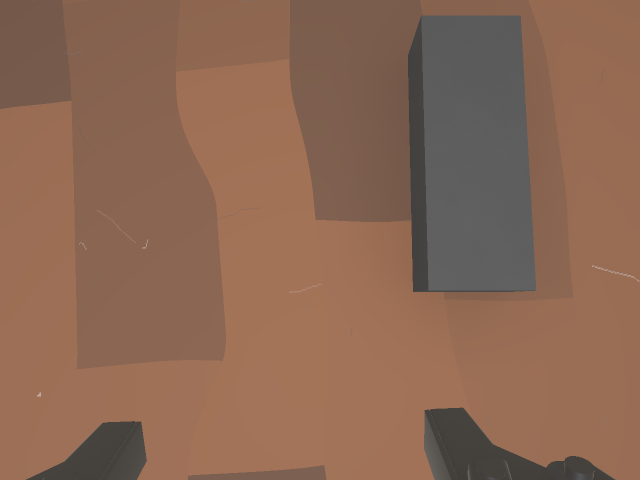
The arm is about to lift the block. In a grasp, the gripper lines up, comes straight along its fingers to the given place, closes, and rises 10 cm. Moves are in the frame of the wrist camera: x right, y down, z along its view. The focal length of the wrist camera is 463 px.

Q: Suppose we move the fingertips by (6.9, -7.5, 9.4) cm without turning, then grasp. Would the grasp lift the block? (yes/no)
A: yes
